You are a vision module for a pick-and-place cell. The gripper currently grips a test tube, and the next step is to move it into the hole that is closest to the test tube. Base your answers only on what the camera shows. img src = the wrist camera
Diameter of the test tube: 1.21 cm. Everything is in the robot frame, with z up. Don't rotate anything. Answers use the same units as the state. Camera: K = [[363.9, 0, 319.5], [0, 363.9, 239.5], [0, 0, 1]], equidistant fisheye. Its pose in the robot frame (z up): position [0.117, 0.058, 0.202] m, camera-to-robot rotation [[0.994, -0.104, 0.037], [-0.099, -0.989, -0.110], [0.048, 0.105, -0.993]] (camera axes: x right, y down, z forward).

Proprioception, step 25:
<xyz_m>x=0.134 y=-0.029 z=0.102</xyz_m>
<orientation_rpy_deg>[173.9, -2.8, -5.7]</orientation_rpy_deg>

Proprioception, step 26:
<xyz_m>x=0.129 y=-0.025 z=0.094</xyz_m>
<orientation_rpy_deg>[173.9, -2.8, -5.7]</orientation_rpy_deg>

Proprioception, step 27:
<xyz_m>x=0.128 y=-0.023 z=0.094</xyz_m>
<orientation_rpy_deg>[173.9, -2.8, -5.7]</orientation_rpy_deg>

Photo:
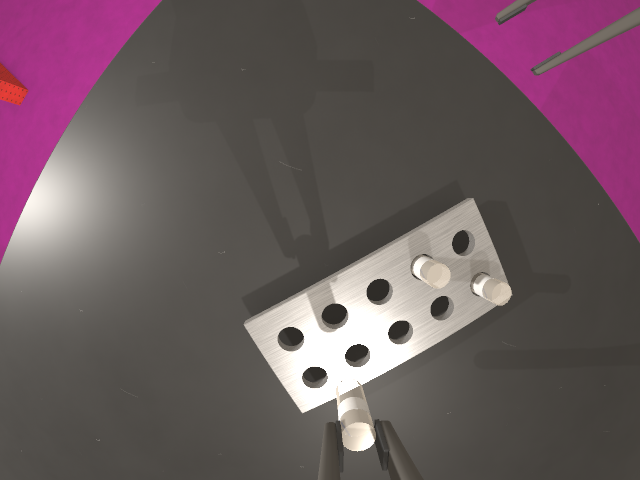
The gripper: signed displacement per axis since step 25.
x=-0.006 y=0.006 z=-0.008
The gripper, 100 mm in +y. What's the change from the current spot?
x=0.000 y=0.100 z=0.000
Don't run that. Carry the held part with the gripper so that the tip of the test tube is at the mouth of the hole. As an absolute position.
x=0.137 y=-0.024 z=0.057
